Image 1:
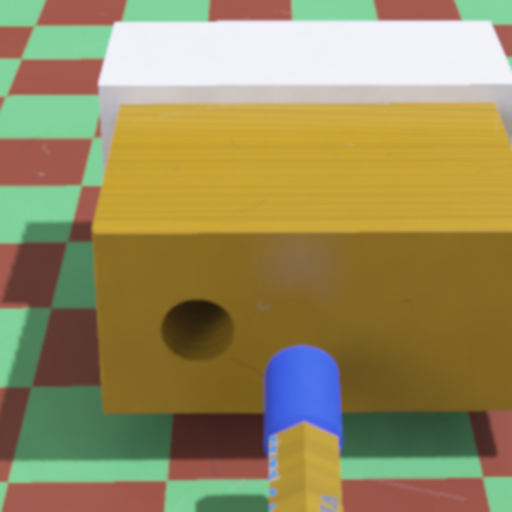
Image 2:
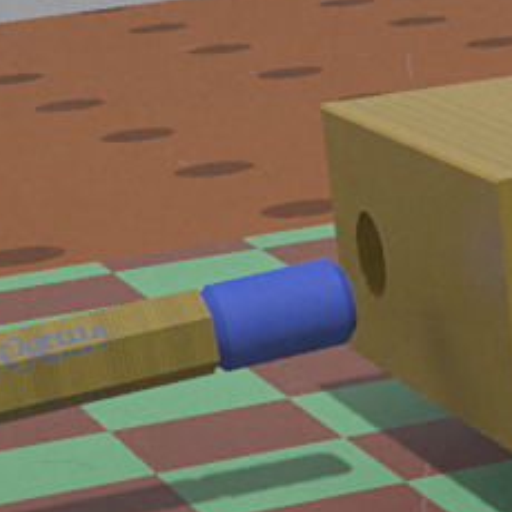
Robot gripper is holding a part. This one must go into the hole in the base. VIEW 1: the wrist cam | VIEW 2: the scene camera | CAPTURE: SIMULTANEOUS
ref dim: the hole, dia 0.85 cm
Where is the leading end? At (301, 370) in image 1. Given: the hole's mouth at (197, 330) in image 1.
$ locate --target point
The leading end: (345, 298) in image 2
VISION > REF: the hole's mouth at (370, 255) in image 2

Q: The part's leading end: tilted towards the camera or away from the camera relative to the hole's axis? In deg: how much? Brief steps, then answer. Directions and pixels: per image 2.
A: If it were straight, the part would be seen about 74° from end-on
It's seen about 76° from end-on
Its back end leans 76 - 74 = 2° away from the camera, so its leading end points towards the camera
Answer: 2 degrees towards
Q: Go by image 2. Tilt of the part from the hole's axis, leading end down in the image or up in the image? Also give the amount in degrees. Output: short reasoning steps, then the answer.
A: Leading end at (345, 298)
20 mm back along its center line: (130, 348)
If it were straight, that would be at (129, 336)
The difference has a component of 12.1 px down in the image
At about 11.27 px/mm, that's 12.1 / 11.27 = 1.1 mm
Its back end leans asin(1.1 / 20) = 3° that way, so its leading end points up in the image
Answer: 3 degrees up
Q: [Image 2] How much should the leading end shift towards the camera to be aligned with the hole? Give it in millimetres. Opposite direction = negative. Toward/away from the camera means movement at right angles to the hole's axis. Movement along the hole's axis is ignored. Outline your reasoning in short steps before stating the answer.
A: Image 2: leading end at (345, 298), hole at (370, 255)
Image 1: leading end at (301, 370), hole at (197, 330)
Let g be the gap along the axis, d the offset away from image 2's camera, and s the offset downward in image 2
s ≈ 3.6 mm
In image 2 it looks 2.9 mm out along the axis: 0.96 g + 0.28 d = 2.9
In image 1 it looks 11.7 mm across the axis (right is positive): -0.95 d + 0.3 s = 11.7
Solving: g = 6.3 mm, d = -11.2 mm
Answer: -11.2
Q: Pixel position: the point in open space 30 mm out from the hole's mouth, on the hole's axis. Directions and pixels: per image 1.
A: (185, 509)
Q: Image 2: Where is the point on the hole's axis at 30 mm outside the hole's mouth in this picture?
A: (56, 307)
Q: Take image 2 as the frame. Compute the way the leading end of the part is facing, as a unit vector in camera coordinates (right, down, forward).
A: [0.89, -0.24, 0.40]
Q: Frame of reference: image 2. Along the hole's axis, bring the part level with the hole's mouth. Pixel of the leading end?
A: (411, 287)
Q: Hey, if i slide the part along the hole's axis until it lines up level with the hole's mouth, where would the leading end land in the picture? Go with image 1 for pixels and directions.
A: (299, 337)
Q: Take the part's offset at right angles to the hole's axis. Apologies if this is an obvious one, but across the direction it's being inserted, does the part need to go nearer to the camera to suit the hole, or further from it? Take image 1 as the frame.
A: nearer
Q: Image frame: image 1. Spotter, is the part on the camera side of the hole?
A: No
